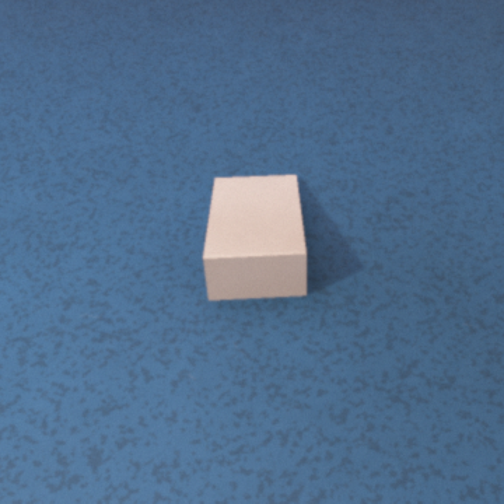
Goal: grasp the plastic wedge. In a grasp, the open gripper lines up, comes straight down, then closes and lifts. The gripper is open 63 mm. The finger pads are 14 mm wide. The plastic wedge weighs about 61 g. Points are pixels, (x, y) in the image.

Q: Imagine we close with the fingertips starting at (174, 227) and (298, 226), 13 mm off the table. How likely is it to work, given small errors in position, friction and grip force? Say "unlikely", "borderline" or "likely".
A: borderline
